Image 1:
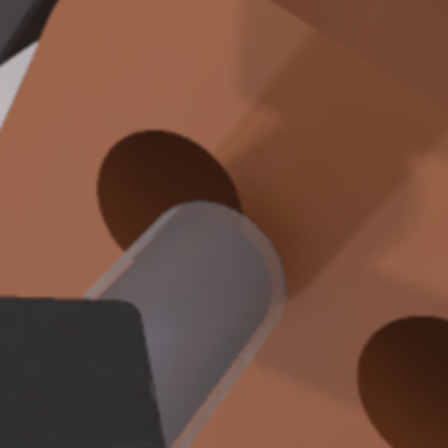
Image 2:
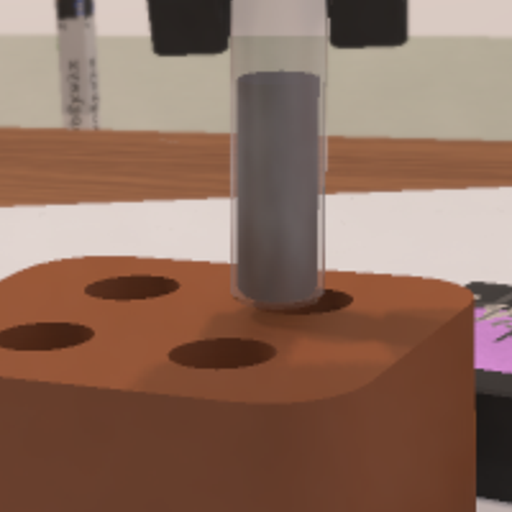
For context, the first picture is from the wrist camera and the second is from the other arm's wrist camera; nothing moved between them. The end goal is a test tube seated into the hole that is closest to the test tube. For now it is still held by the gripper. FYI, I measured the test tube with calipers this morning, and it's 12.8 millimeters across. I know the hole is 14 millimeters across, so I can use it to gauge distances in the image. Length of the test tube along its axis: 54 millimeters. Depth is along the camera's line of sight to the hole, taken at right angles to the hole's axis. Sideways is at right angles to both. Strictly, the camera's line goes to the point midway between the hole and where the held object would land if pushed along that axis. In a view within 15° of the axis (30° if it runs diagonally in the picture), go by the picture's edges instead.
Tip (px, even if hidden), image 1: (218, 269)
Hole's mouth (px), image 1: (168, 205)
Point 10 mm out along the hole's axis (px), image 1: (119, 256)
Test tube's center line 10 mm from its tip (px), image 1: (172, 323)
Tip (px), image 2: (276, 297)
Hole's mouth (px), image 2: (302, 301)
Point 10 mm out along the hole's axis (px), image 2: (300, 231)
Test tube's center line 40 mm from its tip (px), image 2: (278, 5)
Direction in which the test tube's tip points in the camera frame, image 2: [0.04, 0.96, 0.27]
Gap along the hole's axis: 0.21 cm
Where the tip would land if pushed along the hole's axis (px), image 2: (277, 312)
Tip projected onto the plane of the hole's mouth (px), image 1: (227, 258)
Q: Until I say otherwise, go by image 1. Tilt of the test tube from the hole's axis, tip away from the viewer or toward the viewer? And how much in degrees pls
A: Away, 2°
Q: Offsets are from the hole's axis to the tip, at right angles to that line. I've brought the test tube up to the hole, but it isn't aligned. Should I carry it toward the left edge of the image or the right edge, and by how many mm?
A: The left edge, 6.6 mm
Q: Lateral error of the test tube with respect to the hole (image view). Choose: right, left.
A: Right
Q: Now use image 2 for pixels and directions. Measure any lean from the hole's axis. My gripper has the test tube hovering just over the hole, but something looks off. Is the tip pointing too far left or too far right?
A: Too far left.
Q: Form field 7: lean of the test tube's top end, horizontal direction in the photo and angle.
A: Right, 2°
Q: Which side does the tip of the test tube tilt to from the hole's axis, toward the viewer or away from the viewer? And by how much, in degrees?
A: Away, 1°
